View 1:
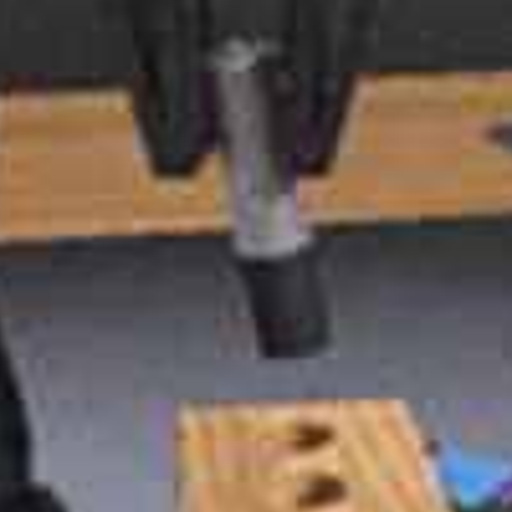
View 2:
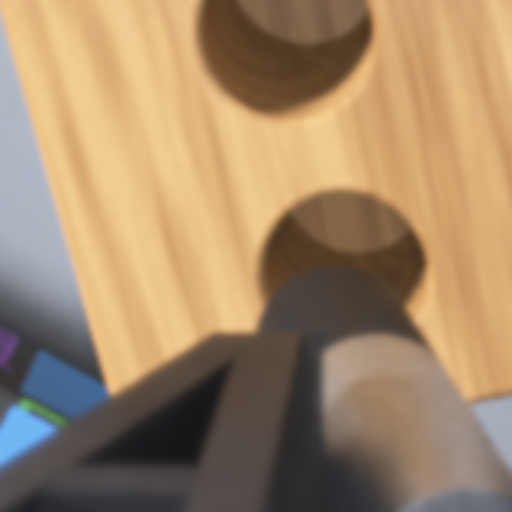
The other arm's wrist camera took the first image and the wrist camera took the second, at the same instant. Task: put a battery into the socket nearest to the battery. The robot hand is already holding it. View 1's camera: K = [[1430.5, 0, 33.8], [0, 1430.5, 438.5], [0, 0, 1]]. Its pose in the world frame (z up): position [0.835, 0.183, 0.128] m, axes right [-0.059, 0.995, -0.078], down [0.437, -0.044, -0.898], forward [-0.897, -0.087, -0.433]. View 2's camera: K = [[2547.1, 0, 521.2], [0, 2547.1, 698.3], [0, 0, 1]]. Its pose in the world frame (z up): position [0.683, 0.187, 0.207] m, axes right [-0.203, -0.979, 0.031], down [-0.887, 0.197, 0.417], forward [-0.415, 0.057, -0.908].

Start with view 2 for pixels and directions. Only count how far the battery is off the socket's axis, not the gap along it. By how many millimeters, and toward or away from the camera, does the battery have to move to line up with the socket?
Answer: 0.7 mm toward the camera.
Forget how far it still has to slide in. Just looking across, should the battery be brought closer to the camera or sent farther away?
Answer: closer
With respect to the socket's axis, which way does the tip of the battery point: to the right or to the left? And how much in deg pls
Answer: left, 10°
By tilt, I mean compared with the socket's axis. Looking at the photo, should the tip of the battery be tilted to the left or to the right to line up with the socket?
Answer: To the right.
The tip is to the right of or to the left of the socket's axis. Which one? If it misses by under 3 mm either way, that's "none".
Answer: none
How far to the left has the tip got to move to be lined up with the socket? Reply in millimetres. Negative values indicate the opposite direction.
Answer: -0.2
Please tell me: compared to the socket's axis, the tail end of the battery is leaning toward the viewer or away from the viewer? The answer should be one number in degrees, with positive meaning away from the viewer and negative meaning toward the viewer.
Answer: -2
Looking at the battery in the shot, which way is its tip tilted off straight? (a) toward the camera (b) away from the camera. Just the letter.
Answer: b
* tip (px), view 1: [295, 349]
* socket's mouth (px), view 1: [292, 435]
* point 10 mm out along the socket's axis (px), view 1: [293, 374]
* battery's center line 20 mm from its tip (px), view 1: [269, 221]
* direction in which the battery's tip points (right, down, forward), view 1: [0.25, 0.89, 0.38]
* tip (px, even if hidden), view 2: [333, 342]
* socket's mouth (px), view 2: [344, 275]
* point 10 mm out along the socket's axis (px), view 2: [340, 315]
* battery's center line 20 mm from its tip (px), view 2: [383, 438]
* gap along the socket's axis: 13.8 mm
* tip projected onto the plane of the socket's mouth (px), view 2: [340, 285]
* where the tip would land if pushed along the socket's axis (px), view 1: [295, 433]
